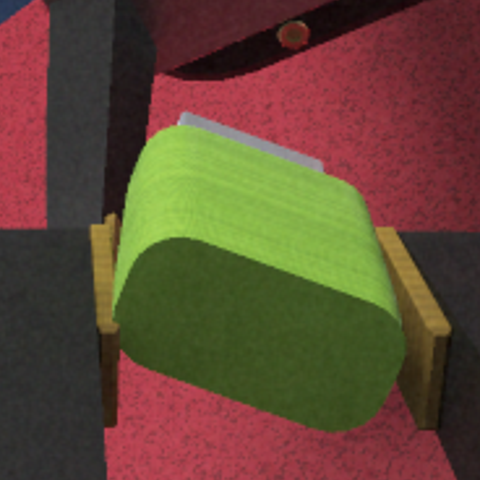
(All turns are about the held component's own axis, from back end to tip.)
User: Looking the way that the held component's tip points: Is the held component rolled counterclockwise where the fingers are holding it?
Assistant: no
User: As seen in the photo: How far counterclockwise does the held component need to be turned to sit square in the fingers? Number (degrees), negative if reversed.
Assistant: 19
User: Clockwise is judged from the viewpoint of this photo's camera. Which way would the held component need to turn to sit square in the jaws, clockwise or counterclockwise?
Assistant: counterclockwise
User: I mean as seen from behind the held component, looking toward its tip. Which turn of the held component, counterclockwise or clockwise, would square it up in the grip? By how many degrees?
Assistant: counterclockwise, 19°
